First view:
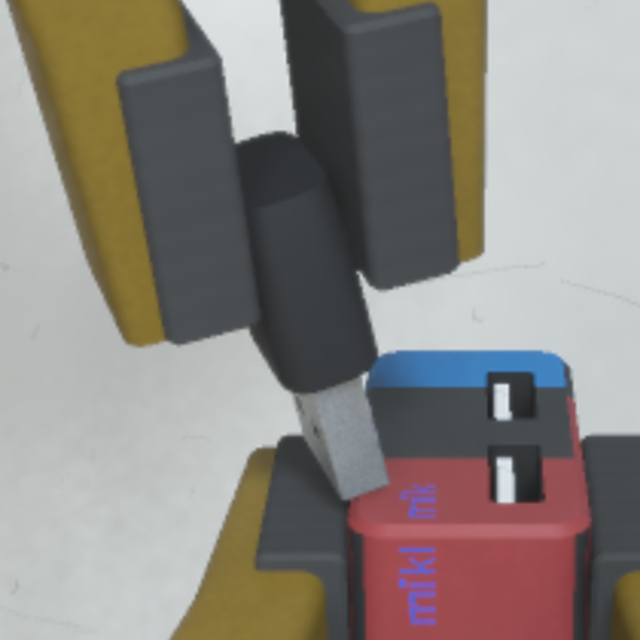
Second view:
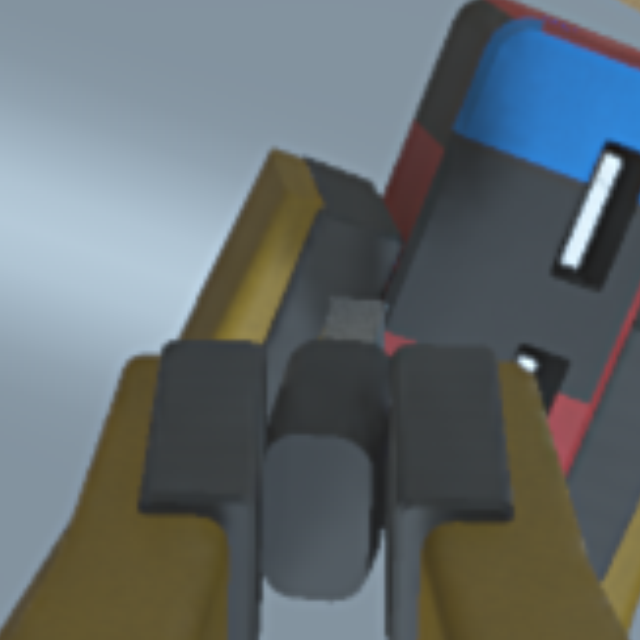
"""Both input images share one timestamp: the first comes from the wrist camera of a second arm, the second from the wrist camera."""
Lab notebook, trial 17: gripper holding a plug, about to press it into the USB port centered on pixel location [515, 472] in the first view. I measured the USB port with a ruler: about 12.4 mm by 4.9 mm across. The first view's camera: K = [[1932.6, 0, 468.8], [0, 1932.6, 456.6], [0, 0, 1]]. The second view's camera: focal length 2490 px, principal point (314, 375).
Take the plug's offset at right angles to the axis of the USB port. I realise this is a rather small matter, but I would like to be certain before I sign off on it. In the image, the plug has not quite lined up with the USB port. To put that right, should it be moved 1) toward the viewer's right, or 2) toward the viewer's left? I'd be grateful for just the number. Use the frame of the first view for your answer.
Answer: 1
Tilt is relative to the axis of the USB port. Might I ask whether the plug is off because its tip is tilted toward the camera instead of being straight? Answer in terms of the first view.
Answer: No
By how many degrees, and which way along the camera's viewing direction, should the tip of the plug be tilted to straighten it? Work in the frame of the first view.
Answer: 11° toward the camera
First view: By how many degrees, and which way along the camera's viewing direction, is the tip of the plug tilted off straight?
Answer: 11° away from the camera
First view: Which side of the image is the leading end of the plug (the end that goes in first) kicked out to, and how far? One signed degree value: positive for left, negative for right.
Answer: -11°
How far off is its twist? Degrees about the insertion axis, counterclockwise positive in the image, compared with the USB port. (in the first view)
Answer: +20
